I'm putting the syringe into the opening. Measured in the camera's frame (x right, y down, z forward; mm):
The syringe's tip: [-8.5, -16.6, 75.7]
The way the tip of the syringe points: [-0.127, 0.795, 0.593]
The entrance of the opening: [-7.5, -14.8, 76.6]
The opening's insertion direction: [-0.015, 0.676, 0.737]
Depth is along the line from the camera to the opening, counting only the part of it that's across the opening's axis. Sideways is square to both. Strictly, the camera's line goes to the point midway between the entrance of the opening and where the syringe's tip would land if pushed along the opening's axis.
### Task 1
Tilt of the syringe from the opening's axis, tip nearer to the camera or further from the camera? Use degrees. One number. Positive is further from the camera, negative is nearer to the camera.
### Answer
-10
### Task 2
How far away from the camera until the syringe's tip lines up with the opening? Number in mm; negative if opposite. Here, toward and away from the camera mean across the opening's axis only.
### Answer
-0.8
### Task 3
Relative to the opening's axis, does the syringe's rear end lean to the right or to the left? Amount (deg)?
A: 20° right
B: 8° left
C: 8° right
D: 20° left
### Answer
C
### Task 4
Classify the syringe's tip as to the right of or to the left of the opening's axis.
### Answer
Left
